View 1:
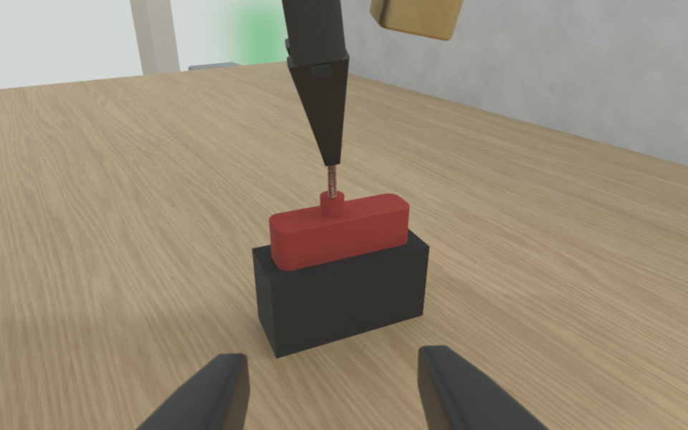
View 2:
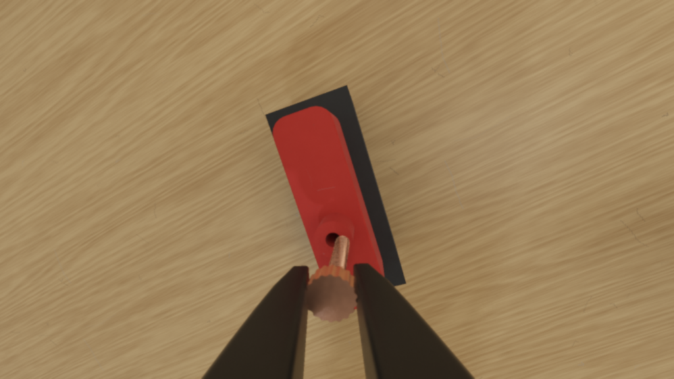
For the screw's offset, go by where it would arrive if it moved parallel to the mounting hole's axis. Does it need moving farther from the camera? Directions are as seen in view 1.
Yes.
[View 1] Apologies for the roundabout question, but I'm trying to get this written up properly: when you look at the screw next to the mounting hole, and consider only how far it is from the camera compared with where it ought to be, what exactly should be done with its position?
Move it farther from the camera
